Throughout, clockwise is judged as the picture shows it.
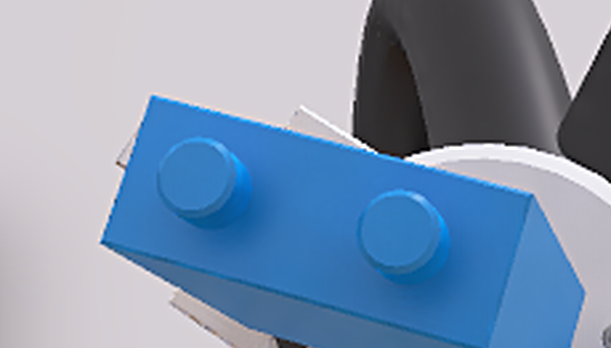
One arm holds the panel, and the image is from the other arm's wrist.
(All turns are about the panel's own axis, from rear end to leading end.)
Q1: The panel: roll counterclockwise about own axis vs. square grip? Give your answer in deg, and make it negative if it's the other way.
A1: 17

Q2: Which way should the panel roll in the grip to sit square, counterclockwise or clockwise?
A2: Clockwise
